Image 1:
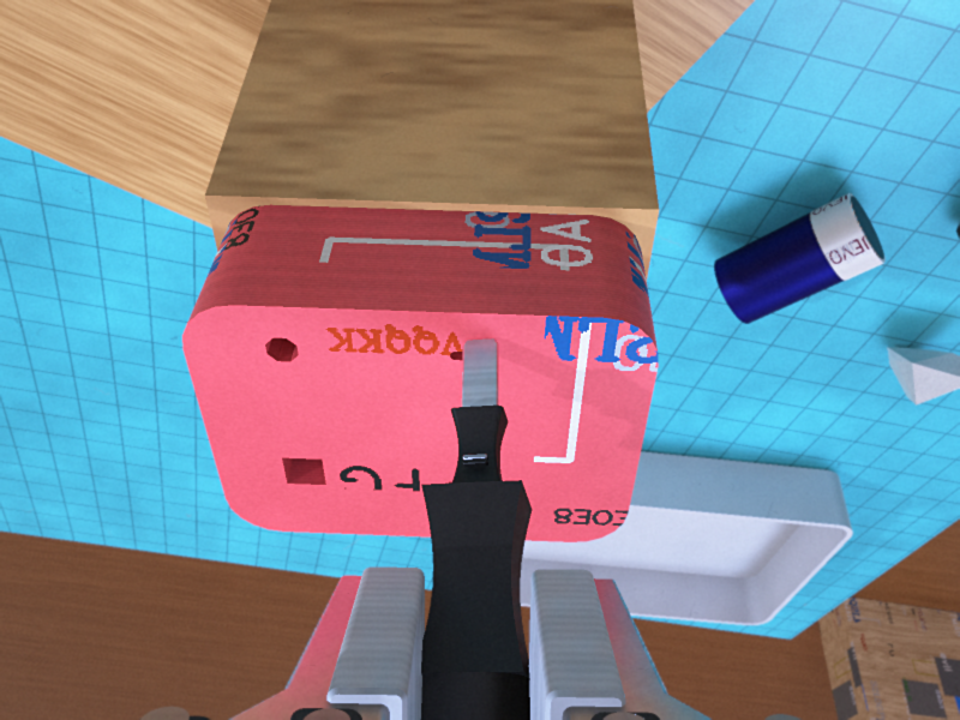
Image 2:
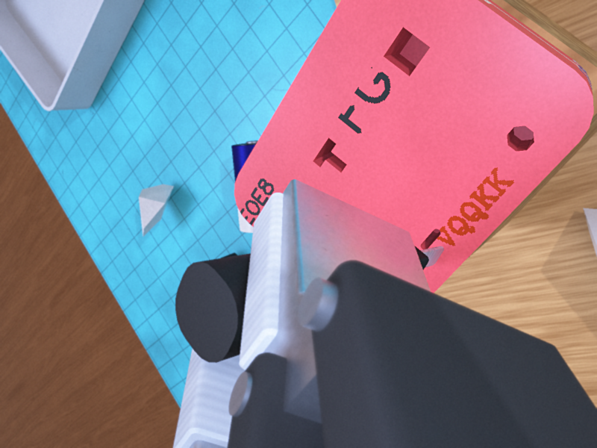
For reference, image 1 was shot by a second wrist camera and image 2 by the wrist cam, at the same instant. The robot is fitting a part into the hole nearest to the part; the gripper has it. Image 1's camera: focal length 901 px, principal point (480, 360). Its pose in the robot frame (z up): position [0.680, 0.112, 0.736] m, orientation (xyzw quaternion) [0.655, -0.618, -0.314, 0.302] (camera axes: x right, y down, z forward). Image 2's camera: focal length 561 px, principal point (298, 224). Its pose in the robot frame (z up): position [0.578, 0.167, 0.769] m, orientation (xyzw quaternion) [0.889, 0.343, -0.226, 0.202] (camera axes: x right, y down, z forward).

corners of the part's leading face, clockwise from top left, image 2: (441, 246), (444, 248), (434, 264), (432, 261)

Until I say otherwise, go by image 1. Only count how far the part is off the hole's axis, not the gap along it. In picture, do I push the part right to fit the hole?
No

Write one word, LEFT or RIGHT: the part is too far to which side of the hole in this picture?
RIGHT
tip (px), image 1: (480, 340)
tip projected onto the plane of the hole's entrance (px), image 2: (438, 254)

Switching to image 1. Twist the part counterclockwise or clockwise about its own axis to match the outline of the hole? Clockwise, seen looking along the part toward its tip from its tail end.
clockwise

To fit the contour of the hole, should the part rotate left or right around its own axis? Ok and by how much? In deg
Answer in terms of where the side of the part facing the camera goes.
right, 9 deg
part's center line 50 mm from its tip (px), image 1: (476, 672)

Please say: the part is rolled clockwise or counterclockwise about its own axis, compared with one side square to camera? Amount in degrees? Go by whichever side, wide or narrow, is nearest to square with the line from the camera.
counterclockwise, 9 deg
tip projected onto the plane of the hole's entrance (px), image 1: (480, 339)
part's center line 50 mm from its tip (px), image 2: (292, 290)

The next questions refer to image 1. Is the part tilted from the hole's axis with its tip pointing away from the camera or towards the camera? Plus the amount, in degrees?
towards, 20 deg

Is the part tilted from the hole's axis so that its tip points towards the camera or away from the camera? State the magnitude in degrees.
towards, 20 deg
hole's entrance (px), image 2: (430, 239)
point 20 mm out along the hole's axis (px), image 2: (408, 271)
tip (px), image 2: (438, 255)
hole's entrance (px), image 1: (469, 356)

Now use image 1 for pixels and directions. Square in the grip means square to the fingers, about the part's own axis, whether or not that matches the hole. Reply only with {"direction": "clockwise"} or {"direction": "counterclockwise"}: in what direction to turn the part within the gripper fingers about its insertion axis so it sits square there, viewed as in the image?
{"direction": "clockwise"}

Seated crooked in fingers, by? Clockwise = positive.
-9°

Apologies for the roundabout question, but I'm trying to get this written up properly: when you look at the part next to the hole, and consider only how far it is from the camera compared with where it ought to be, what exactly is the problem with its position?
It's too close to the camera

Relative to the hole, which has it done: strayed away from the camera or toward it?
toward
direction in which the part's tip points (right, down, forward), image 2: [0.68, -0.08, 0.73]

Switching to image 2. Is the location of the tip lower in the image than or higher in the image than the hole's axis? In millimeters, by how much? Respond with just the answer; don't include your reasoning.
lower, 3.5 mm

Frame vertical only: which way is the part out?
Toward the bottom

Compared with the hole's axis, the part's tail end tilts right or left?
left

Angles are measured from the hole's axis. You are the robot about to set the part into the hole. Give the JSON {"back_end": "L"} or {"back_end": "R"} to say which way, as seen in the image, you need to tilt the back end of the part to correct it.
{"back_end": "R"}
